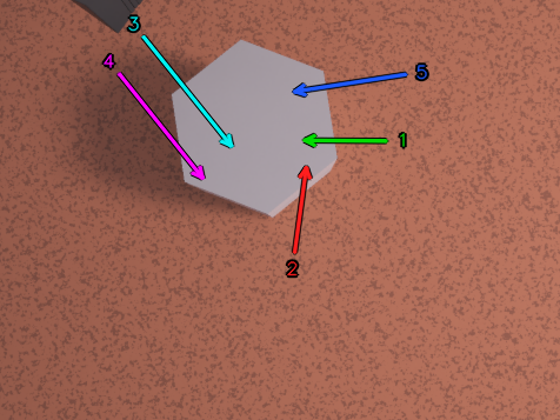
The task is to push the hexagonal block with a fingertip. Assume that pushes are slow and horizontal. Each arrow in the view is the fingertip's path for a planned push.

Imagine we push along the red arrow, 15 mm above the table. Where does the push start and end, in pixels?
From (294, 252) to (306, 167)

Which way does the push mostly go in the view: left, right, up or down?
up

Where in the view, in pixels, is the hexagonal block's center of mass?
(258, 136)

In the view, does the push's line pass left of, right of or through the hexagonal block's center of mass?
Right of it

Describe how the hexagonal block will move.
It slides, and turns counterclockwise by about 25° (seen from above).
